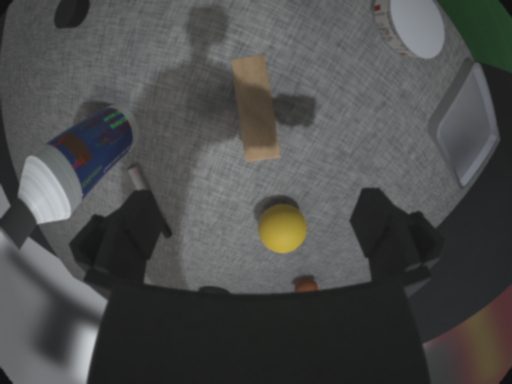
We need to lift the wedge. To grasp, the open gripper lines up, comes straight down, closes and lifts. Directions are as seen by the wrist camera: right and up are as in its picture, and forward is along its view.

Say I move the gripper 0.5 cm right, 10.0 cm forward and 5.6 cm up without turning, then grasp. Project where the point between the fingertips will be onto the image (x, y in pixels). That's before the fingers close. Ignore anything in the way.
[261, 145]

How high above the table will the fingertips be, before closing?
2.3 cm

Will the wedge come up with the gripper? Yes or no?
Yes
